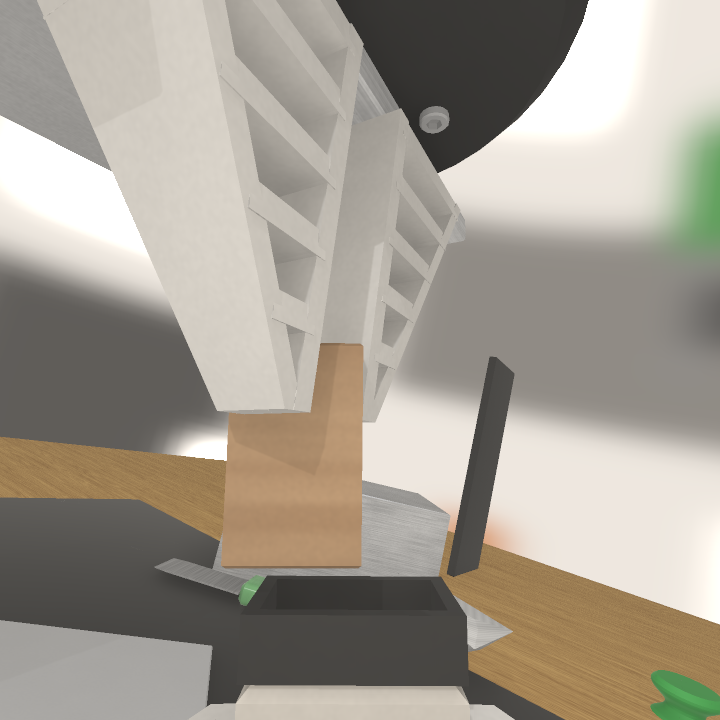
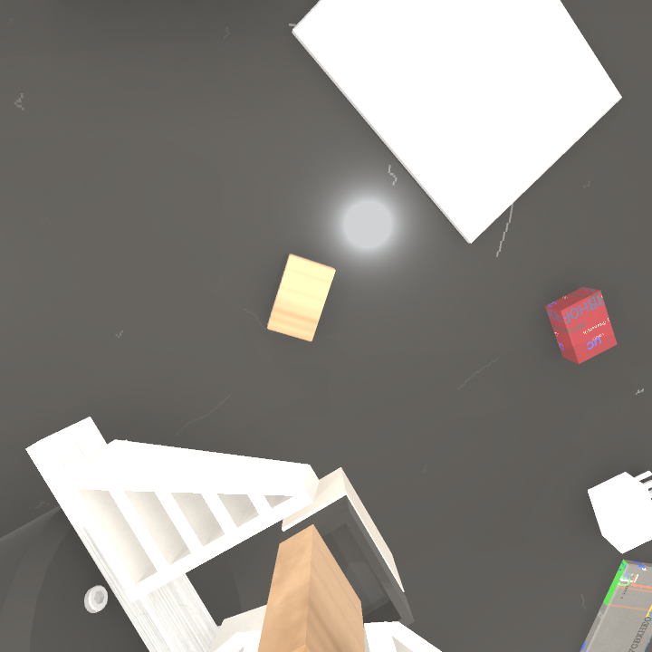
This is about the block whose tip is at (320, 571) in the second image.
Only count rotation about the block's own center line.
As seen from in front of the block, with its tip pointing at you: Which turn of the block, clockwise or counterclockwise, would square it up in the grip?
Counterclockwise

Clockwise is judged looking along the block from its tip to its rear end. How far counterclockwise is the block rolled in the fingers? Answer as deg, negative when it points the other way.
-29

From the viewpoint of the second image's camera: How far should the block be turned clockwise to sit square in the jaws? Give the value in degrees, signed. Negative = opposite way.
29
